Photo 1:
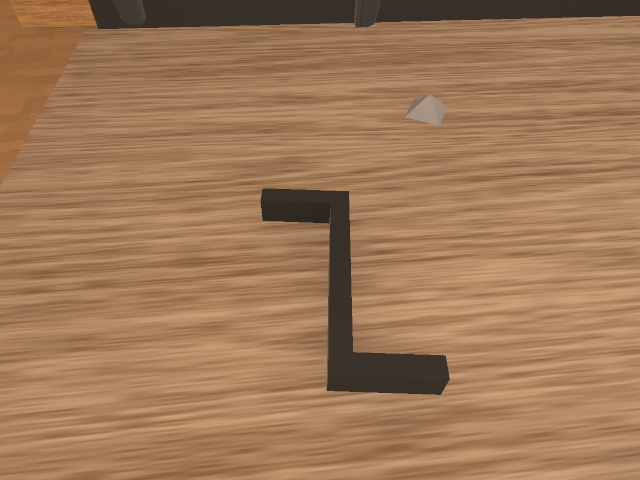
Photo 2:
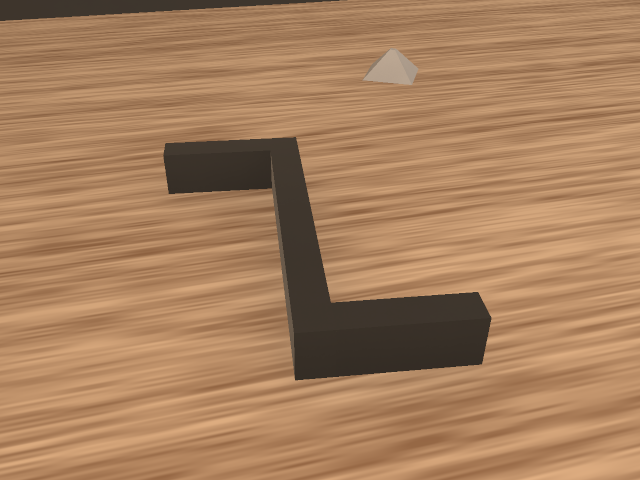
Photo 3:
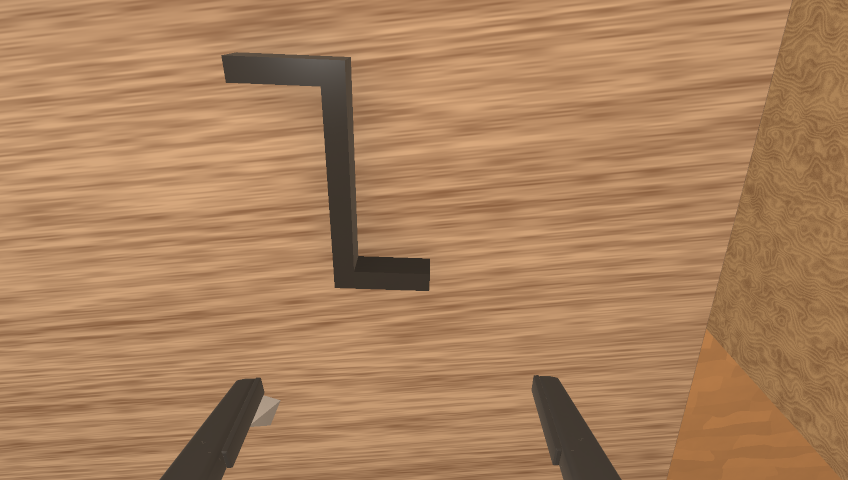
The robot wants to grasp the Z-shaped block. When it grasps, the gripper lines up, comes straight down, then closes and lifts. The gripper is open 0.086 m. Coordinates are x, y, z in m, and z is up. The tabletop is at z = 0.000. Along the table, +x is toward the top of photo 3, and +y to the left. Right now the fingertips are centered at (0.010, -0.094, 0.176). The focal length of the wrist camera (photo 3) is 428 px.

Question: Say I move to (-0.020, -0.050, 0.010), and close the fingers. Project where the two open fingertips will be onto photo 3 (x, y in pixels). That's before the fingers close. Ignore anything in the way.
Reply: (287, 233) and (411, 232)

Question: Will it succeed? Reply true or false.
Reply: true
